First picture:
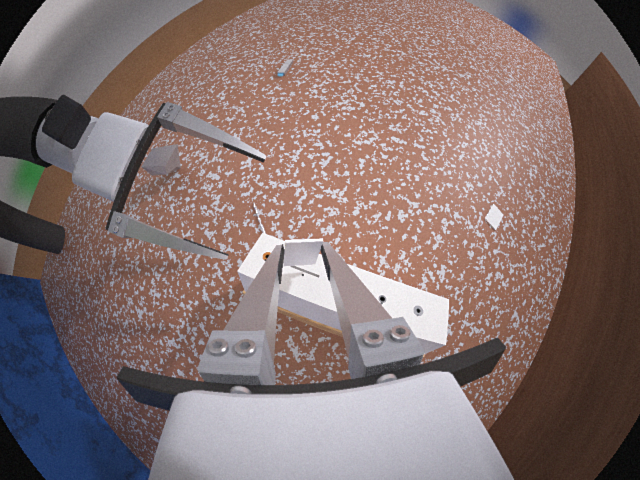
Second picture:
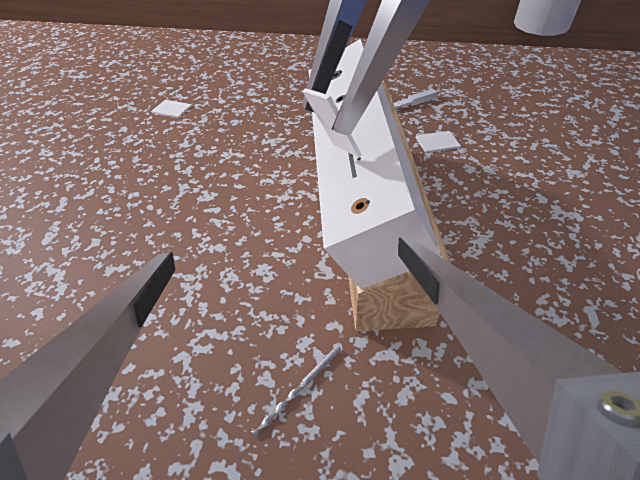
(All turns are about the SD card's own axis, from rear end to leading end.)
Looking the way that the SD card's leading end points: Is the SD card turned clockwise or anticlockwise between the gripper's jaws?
Anticlockwise
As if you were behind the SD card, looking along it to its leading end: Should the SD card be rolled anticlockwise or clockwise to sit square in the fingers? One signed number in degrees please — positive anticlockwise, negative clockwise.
-4
